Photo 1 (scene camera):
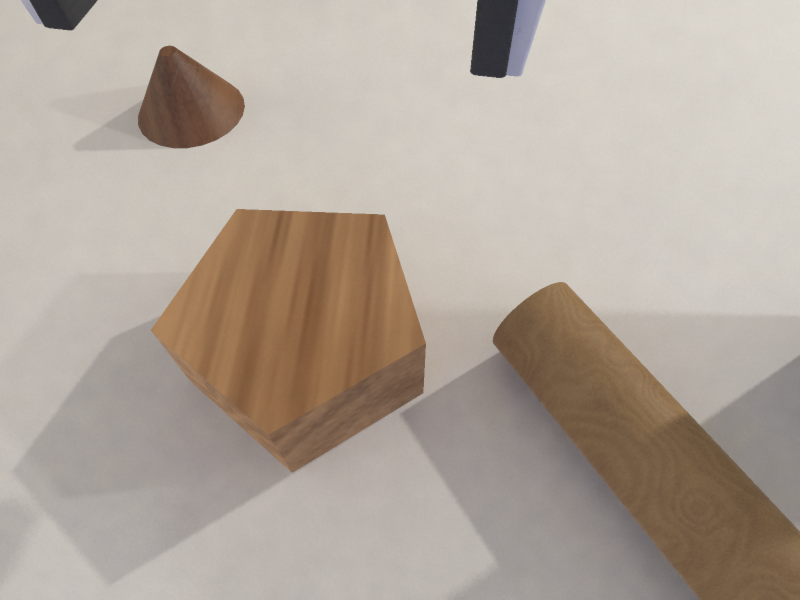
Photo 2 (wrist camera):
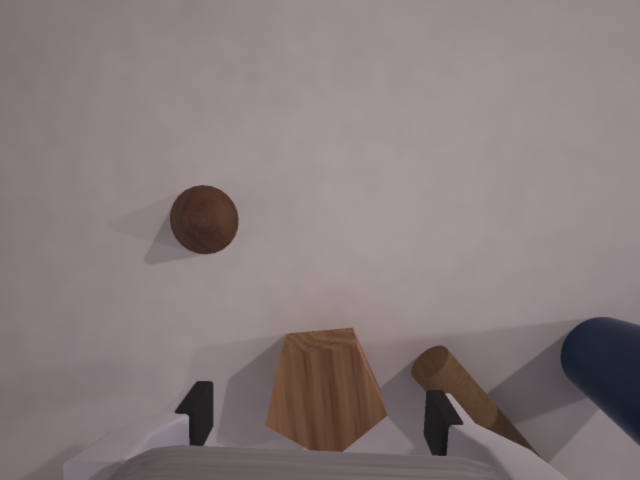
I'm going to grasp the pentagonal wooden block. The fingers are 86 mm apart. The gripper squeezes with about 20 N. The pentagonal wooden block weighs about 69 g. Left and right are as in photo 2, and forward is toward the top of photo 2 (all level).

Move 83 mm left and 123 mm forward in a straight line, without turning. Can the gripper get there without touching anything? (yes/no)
yes
